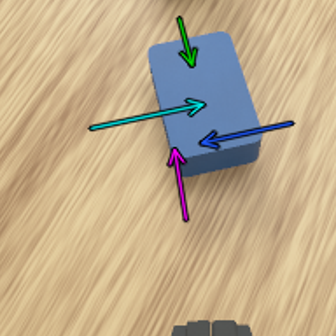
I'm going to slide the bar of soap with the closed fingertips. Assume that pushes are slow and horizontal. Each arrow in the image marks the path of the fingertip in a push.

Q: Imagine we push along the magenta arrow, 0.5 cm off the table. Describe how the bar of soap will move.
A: It slides, and turns clockwise by about 10° (seen from above).

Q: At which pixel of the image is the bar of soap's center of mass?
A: (203, 103)

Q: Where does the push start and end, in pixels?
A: From (186, 219) to (174, 149)
